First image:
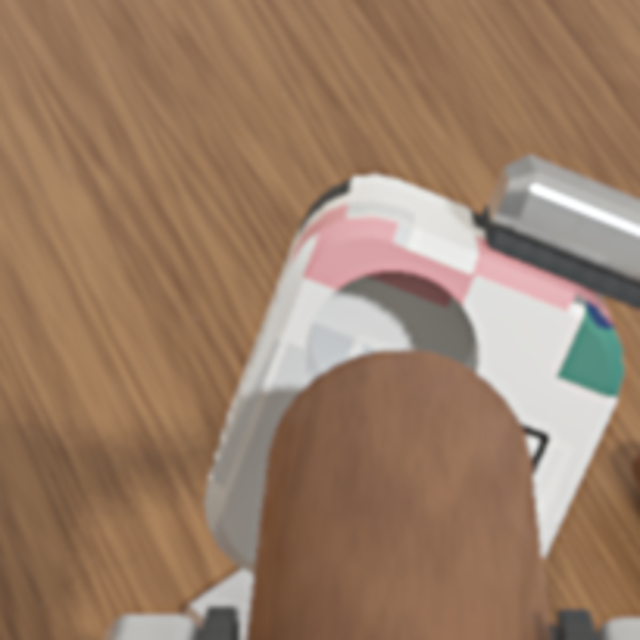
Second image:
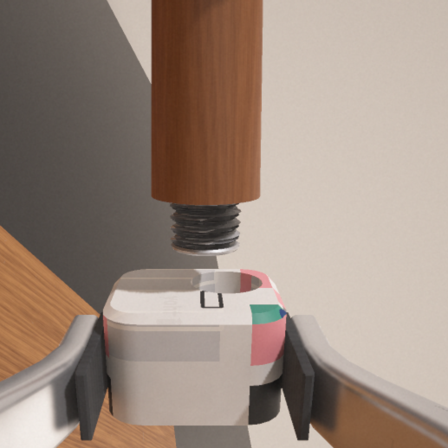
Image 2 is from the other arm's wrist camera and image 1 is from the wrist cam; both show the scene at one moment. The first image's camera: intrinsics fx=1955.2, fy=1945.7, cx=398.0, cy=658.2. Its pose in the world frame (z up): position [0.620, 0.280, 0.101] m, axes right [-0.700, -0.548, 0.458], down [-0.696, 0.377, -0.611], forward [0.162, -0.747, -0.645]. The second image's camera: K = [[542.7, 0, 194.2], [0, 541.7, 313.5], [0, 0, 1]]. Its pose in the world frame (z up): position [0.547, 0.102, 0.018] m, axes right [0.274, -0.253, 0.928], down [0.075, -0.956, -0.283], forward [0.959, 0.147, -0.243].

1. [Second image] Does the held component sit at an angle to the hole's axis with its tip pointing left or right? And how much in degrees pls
0 degrees
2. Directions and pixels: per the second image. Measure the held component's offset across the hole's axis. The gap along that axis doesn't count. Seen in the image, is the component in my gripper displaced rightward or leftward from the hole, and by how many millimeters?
Leftward, 5.0 mm
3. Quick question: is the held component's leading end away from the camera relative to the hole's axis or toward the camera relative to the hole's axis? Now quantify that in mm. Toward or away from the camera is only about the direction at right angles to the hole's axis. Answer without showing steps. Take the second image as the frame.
Toward, 3.1 mm
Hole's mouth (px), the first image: (392, 356)
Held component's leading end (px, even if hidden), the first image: (399, 441)
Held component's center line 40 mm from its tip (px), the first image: (398, 593)
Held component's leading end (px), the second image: (205, 247)
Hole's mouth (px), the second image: (226, 281)
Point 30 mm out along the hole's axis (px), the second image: (229, 150)
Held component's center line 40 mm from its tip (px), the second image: (206, 53)
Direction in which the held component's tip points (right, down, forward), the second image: [0.00, 0.93, 0.36]
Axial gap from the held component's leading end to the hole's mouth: 9.1 mm
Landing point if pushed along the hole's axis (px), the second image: (204, 285)
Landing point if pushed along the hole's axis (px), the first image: (400, 414)
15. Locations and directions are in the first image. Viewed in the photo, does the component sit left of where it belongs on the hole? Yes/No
No
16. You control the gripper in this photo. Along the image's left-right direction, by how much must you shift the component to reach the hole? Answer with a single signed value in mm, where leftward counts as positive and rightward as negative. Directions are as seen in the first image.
+0.9 mm
